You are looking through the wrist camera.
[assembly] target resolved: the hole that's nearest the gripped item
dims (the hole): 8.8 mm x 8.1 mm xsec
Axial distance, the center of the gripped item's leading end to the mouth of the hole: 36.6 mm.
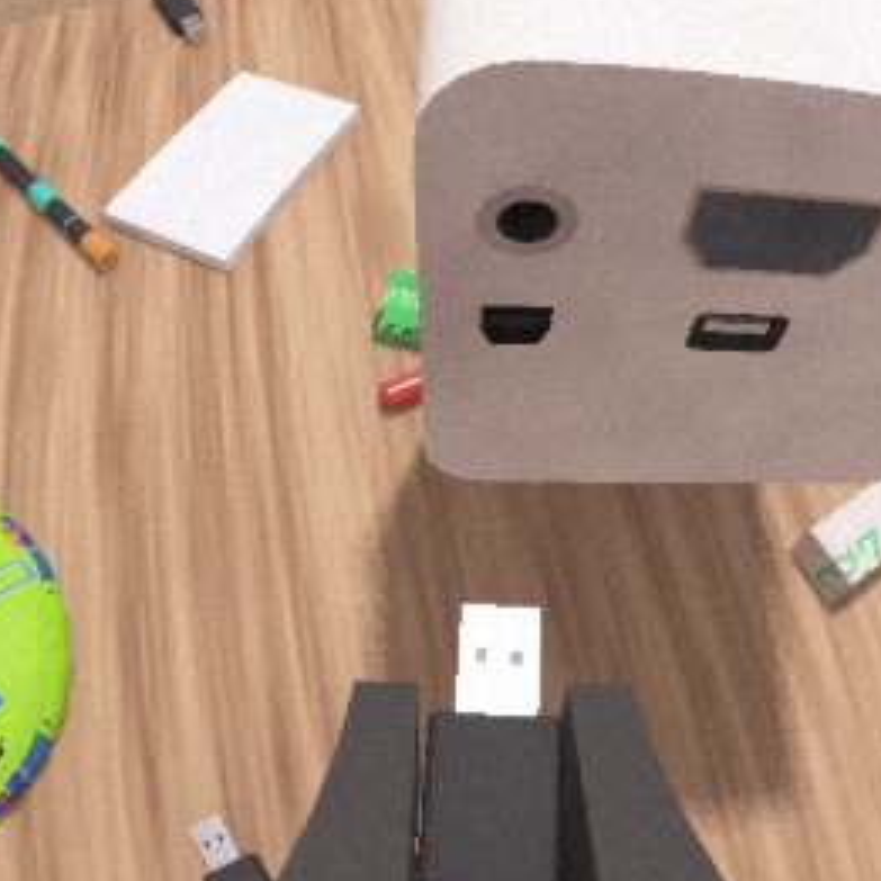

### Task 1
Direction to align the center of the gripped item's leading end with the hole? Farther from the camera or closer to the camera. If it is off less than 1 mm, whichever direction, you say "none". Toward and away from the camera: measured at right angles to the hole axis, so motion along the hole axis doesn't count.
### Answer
closer
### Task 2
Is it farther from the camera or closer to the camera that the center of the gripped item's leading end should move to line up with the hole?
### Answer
closer
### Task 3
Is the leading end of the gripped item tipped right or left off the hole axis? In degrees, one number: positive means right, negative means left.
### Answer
2
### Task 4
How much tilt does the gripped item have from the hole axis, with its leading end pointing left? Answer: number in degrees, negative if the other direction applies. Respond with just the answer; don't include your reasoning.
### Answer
-2
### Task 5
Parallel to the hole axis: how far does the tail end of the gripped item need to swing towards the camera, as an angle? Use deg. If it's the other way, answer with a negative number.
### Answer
-5
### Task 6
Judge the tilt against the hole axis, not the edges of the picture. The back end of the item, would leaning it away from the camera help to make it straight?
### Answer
Yes
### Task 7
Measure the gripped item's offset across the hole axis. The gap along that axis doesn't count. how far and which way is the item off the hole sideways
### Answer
2.5 mm left
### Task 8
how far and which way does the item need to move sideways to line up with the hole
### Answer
2.5 mm right
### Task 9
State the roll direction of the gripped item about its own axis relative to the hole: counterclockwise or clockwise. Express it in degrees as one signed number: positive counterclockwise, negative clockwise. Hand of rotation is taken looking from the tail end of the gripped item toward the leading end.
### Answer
0
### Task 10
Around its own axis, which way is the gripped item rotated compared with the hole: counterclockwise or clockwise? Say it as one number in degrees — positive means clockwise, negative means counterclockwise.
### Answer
0
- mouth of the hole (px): x=515, y=325
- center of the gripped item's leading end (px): x=499, y=617
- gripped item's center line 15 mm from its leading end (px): x=492, y=753
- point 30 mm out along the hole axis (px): x=521, y=552
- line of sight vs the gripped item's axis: 68°
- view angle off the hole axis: 54°
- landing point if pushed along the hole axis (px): x=496, y=336
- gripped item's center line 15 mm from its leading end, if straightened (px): x=499, y=755
